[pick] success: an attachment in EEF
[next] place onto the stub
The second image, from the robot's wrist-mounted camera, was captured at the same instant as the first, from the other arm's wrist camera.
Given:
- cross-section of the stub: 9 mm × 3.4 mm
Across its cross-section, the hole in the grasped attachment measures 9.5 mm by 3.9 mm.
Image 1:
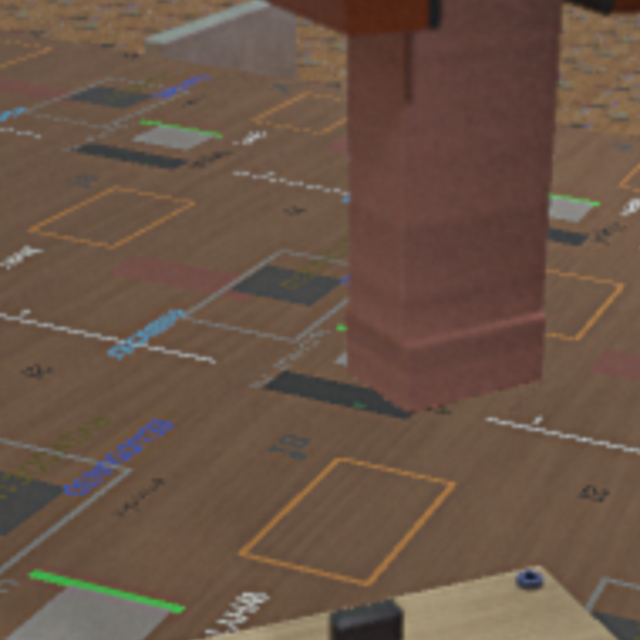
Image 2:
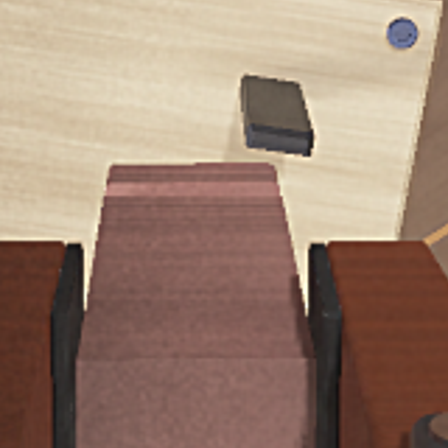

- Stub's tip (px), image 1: (366, 608)
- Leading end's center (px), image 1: (444, 375)
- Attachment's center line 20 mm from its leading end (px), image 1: (450, 209)
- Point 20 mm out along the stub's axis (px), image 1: (368, 461)
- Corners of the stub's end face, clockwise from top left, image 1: (333, 610), (391, 597), (399, 606), (340, 619)
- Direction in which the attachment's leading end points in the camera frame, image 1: [-0.08, 0.84, 0.54]
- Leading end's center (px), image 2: (192, 219)
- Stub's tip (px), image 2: (280, 141)
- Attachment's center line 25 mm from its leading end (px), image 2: (194, 297)
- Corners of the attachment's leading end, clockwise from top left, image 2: (108, 162), (276, 162), (275, 275), (109, 275)
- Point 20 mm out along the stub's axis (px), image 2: (289, 185)
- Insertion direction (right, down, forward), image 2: [0.00, -0.19, 0.98]
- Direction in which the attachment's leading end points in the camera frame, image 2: [-0.01, -0.19, 0.98]
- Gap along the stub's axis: 2.8 cm
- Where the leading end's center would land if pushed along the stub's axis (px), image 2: (192, 155)
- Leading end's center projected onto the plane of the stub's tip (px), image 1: (436, 576)
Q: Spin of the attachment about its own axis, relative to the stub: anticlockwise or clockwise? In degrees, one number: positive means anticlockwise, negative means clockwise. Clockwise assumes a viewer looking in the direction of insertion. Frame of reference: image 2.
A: 9
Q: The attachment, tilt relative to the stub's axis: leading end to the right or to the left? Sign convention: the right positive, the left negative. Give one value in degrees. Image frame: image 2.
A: 0
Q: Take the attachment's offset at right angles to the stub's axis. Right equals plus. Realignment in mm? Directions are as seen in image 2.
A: 12 mm
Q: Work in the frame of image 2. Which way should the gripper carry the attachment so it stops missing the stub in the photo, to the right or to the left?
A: It should carry it to the right.
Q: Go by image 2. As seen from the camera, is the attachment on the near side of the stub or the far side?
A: far
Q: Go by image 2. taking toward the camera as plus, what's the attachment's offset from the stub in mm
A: -1 mm
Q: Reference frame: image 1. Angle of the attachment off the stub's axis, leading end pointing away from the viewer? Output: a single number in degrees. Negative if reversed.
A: 0
